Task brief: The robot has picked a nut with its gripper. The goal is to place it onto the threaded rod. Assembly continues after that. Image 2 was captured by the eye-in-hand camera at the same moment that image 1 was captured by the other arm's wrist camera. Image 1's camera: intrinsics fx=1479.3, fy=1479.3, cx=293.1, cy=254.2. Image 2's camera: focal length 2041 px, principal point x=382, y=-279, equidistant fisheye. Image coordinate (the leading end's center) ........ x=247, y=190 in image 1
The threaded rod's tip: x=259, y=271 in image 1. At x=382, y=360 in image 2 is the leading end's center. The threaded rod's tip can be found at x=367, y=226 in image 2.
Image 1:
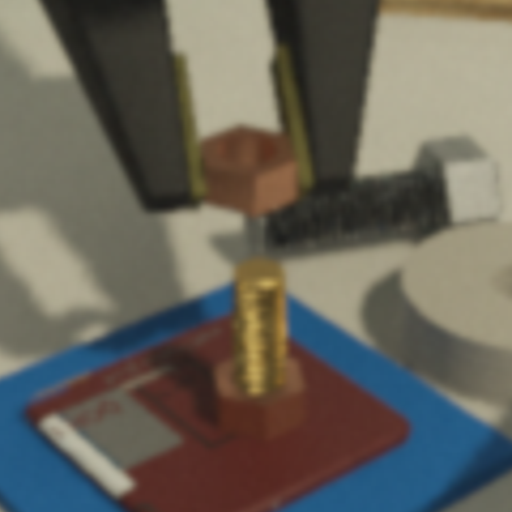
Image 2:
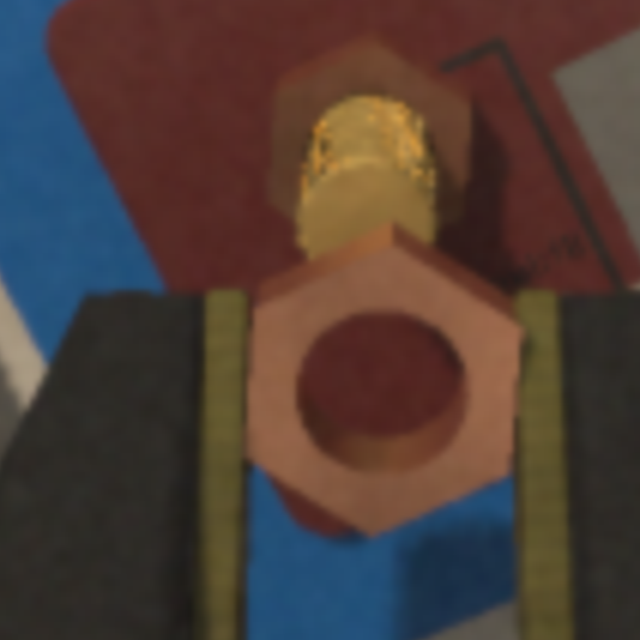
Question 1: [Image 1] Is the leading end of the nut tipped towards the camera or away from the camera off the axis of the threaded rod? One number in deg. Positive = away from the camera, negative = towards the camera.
4

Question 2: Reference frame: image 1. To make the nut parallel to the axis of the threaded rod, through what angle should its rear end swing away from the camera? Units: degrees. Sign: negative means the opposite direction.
4

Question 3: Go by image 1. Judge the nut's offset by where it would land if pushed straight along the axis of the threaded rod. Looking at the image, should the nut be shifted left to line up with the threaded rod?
No

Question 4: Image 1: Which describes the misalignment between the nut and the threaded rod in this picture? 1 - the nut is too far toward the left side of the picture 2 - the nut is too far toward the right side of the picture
1

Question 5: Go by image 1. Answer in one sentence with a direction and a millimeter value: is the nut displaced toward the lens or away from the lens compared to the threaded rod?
It is displaced 4.0 mm away from the lens.
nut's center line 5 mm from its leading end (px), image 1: x=247, y=160
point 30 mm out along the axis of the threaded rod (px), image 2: x=361, y=401
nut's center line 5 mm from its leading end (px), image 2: x=382, y=384
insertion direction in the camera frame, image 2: [0.00, 0.00, 1.00]
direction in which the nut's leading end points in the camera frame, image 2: [0.00, 0.07, 1.00]
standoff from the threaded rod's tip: 11.2 mm
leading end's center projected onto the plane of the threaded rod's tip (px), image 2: x=382, y=299
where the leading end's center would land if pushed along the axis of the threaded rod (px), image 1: x=247, y=257

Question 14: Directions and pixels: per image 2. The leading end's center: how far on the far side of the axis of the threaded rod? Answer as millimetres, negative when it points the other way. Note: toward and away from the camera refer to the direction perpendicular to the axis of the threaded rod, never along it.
4.3

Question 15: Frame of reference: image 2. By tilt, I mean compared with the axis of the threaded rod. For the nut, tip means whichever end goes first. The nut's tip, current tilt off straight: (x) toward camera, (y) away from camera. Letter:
y
